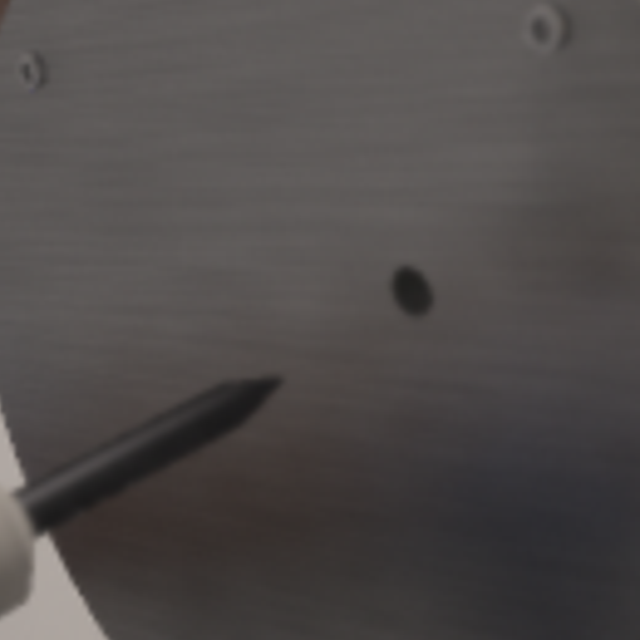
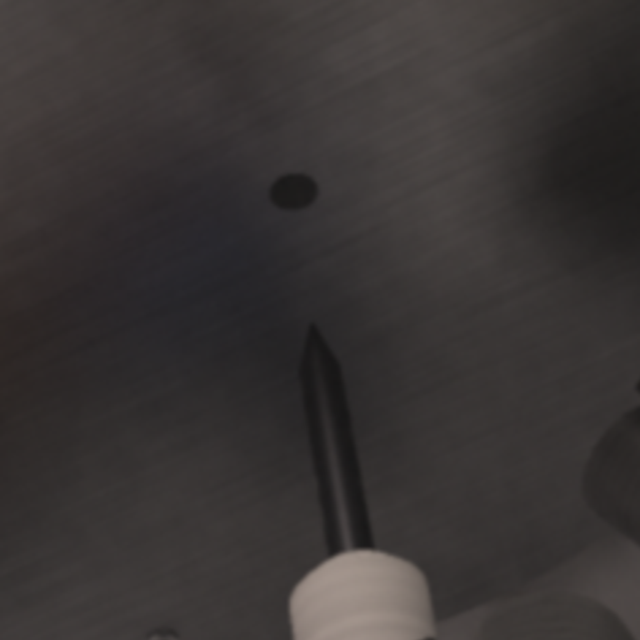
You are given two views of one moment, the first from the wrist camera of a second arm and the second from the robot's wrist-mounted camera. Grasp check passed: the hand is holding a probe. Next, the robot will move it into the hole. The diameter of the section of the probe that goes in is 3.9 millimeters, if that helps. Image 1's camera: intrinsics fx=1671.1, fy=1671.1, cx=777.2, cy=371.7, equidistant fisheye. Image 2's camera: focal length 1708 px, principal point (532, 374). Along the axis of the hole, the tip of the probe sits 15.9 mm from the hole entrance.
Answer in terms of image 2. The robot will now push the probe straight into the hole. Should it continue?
Not yet. Move the probe 0.0026 m toward the viewer. Then push it straight in.
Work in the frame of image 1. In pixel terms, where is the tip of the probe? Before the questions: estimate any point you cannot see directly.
(281, 378)
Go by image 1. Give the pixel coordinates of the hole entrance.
(411, 292)
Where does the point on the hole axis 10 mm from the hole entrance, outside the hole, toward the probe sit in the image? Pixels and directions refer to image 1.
(335, 330)
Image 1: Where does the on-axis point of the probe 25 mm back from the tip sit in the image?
(49, 501)
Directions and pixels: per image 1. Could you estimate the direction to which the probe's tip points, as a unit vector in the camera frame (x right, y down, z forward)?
[0.49, -0.36, 0.80]
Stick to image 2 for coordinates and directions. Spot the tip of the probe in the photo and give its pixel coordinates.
(312, 325)
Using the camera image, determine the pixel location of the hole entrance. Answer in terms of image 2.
(293, 192)
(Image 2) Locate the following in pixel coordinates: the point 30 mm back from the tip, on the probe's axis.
(356, 585)
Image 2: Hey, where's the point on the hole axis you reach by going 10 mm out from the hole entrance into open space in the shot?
(306, 261)
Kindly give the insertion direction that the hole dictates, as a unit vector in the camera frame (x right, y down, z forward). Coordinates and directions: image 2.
[-0.21, -0.72, 0.66]
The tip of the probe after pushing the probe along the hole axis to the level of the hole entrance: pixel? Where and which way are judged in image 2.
(292, 212)
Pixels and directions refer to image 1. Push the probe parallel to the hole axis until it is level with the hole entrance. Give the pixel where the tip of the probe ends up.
(405, 315)
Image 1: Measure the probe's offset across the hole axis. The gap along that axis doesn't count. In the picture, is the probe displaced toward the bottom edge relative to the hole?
Yes
